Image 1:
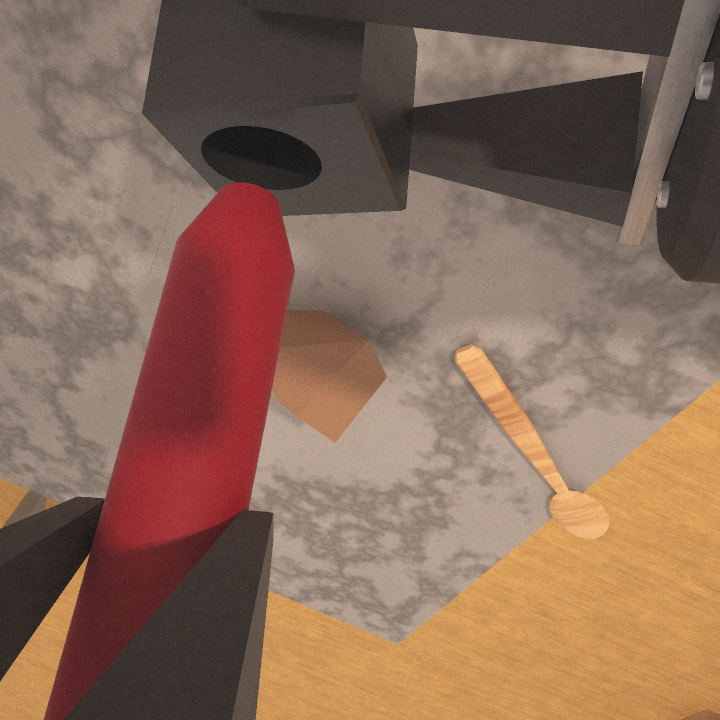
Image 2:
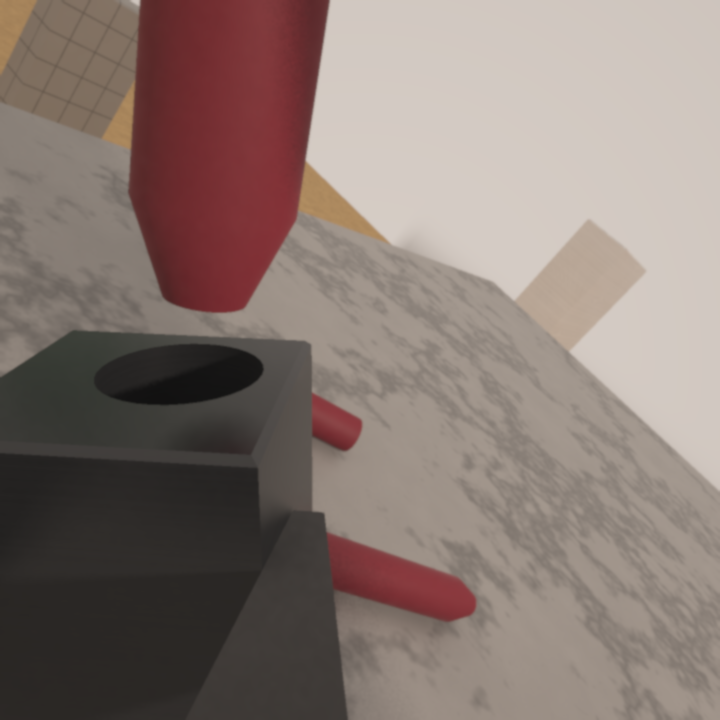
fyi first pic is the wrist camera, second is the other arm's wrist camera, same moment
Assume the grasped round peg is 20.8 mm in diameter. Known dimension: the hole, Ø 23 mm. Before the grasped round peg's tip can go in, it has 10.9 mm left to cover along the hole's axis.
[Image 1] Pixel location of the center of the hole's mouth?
(262, 160)
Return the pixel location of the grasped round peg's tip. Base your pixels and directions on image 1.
(249, 201)
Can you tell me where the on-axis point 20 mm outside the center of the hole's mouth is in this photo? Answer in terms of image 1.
(249, 258)
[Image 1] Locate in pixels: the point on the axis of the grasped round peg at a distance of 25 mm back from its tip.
(220, 325)
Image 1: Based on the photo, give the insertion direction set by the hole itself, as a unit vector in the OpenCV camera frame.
[0.08, -0.97, 0.23]
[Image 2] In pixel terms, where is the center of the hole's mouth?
(181, 370)
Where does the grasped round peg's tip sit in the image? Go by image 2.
(205, 298)
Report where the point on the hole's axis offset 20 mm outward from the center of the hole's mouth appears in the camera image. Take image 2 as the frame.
(169, 227)
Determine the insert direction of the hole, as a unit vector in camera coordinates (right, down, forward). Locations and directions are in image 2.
[-0.02, 0.93, 0.36]
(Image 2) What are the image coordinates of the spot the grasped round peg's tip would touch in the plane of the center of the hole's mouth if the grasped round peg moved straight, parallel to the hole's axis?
(209, 374)
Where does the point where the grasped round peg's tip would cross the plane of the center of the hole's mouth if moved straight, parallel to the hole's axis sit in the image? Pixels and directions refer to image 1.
(256, 148)
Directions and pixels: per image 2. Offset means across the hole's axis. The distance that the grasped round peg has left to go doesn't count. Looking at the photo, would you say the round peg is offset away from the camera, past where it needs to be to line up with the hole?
No
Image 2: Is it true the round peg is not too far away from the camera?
Yes
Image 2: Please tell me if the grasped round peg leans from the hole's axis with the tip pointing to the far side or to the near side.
Far side
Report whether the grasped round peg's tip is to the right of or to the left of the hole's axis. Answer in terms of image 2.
Right
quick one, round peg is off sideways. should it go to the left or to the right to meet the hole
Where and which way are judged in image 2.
to the left
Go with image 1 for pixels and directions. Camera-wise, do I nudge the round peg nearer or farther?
farther
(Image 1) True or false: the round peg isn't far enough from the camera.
True
